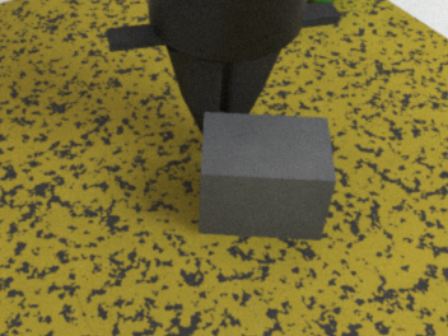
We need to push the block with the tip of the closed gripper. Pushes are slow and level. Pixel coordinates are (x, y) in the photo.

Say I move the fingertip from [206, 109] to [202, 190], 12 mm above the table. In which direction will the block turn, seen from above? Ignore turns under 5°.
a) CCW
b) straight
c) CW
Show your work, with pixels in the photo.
In the photo, it goes mostly down.
The center of mass is at [262, 176]. Projected to the push's height, it's at [260, 190].
The push's line passes left of the center of mass.
Pushing down, left of the center of mass, turns it counterclockwise.
Answer: a
